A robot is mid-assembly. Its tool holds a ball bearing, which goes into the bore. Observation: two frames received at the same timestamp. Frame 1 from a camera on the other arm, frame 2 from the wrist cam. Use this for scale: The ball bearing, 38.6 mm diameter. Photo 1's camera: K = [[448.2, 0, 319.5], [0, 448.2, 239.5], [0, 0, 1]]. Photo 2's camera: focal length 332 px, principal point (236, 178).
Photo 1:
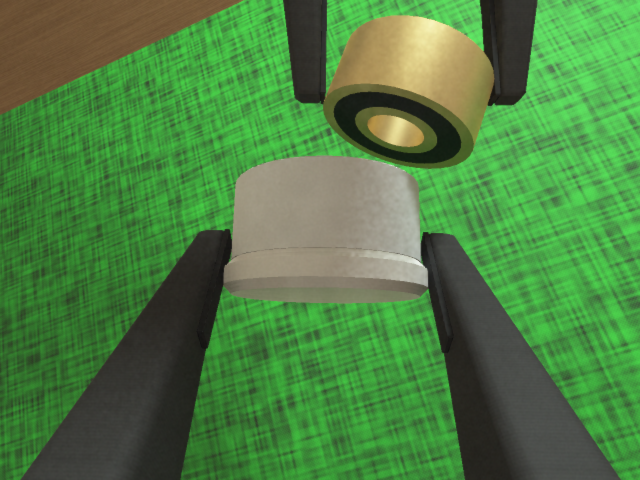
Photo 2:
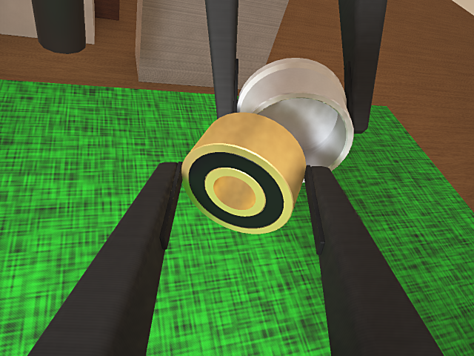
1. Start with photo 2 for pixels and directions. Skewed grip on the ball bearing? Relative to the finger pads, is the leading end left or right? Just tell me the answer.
right

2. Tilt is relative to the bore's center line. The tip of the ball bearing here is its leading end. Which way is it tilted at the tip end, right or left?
right

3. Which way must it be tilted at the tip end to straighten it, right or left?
left

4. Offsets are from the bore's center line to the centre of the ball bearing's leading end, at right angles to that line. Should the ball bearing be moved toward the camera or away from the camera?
away from the camera

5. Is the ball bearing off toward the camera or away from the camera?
toward the camera

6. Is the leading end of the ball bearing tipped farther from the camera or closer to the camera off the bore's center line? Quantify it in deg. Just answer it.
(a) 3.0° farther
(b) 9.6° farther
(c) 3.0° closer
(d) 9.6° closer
a

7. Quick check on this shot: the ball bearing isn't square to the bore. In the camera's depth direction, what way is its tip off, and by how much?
Away from the camera, 3.0°
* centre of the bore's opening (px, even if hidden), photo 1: (326, 189)
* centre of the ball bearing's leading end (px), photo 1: (395, 131)
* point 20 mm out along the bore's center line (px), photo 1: (327, 116)
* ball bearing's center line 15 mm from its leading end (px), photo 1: (413, 80)
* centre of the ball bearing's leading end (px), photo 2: (252, 160)
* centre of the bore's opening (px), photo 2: (295, 143)
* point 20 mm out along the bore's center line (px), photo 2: (300, 178)
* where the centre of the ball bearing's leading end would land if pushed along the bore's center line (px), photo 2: (252, 136)
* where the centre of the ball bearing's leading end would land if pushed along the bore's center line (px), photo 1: (396, 186)
